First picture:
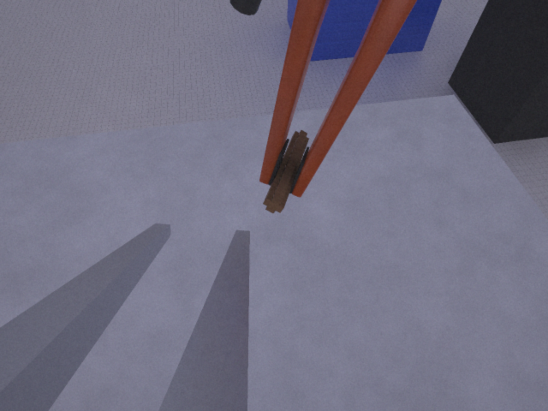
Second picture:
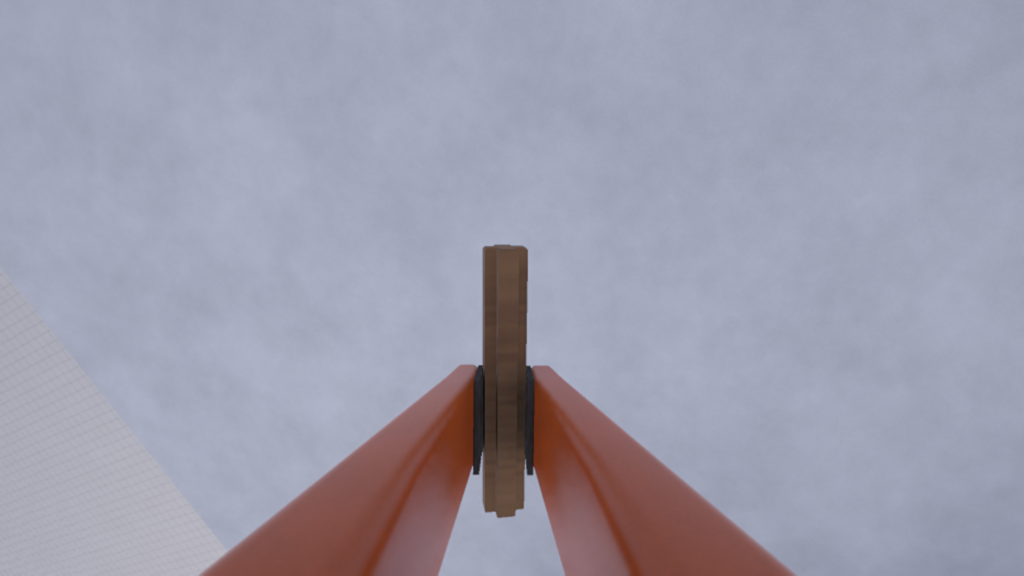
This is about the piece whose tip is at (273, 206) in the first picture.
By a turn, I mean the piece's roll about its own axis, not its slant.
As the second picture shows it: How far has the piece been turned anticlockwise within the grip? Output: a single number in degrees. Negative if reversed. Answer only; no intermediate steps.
9.5

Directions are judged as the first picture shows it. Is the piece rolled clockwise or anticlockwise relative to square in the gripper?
clockwise
